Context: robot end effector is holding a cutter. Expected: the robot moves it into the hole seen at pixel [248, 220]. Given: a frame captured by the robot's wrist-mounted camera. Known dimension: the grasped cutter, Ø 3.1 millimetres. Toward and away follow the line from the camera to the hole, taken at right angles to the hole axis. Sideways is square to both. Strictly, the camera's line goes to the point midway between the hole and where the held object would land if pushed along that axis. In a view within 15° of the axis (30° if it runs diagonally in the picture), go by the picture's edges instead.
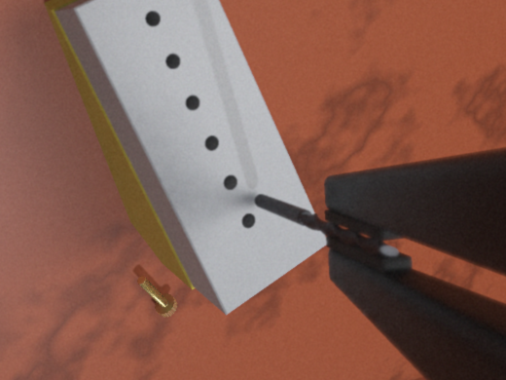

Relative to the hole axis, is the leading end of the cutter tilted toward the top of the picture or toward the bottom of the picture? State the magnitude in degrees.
down, 1 degree
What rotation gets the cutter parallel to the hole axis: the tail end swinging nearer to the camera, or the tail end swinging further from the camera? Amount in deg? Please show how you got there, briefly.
If it were straight, the cutter would be seen about 30° from end-on
It's seen about 21° from end-on
Its tail end leans 30 - 21 = 9° nearer to the camera, so its leading end points further from the camera
=> further, 9 degrees
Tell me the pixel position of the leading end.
(260, 200)
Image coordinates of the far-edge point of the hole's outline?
(254, 223)
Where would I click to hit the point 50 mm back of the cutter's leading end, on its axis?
(366, 241)
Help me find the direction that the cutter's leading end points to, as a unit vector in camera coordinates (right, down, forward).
[-0.26, 0.05, 0.96]
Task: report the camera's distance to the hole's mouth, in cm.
16.7 cm
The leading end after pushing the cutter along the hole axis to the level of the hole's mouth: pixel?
(256, 198)
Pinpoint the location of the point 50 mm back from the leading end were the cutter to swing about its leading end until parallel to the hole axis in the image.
(401, 265)
